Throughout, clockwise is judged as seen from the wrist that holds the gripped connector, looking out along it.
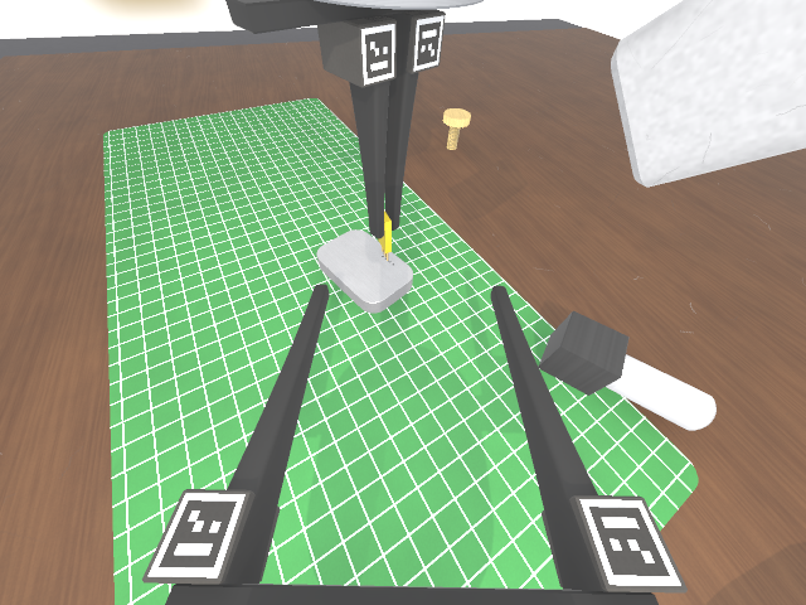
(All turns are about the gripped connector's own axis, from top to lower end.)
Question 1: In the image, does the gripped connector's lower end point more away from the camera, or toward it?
away
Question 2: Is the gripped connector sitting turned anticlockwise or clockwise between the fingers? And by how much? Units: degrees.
clockwise, 22°
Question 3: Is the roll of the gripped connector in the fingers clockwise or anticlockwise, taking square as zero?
clockwise
